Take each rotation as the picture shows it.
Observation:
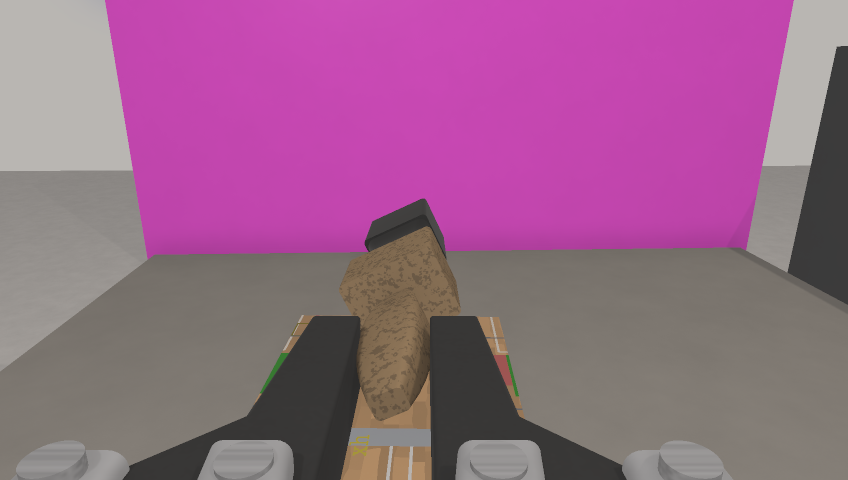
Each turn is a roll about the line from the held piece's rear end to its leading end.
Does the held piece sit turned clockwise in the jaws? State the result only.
No

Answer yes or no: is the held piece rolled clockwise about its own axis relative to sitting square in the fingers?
No
